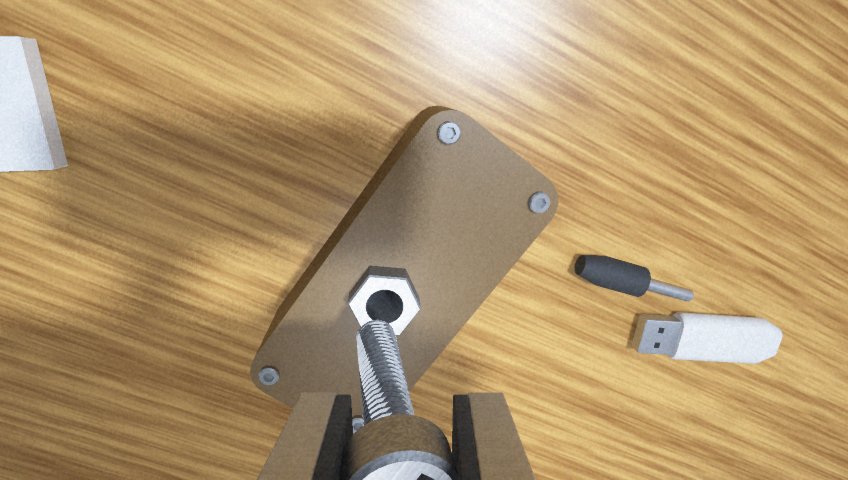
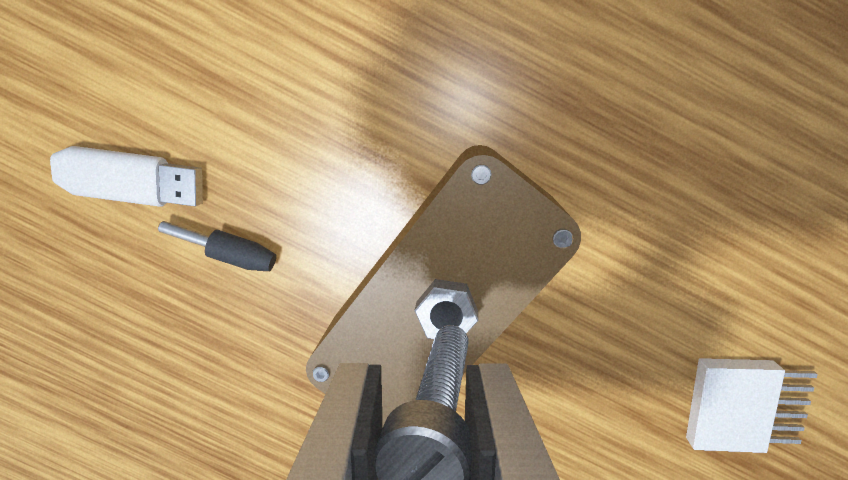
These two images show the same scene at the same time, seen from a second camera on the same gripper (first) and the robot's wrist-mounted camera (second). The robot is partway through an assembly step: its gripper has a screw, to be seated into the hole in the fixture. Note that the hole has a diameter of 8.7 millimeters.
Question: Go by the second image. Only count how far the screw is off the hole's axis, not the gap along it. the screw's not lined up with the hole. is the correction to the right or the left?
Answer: to the left

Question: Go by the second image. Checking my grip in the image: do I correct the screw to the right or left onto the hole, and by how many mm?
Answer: Left, 1.8 mm

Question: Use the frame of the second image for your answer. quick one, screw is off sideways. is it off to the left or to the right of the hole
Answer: to the right

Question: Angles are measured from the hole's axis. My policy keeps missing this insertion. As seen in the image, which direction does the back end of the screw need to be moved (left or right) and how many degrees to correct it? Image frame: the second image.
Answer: Right, 5 degrees

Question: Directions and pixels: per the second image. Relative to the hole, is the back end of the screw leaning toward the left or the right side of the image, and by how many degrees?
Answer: Toward the left side, 5 degrees
